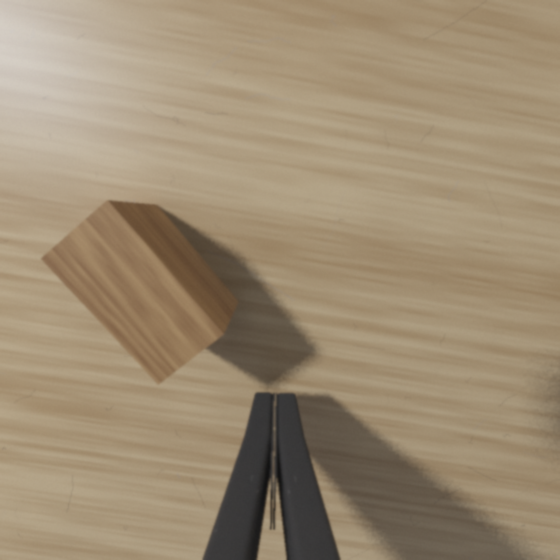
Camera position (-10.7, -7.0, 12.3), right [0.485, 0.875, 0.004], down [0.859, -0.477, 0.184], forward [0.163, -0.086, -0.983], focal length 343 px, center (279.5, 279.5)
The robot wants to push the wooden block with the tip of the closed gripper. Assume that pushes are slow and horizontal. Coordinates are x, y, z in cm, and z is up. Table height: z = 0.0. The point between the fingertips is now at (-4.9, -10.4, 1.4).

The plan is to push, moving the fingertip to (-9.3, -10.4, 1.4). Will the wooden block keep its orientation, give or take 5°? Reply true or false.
false

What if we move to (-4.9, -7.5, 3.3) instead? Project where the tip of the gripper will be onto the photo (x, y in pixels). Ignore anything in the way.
(362, 404)

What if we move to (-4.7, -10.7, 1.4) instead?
(270, 420)
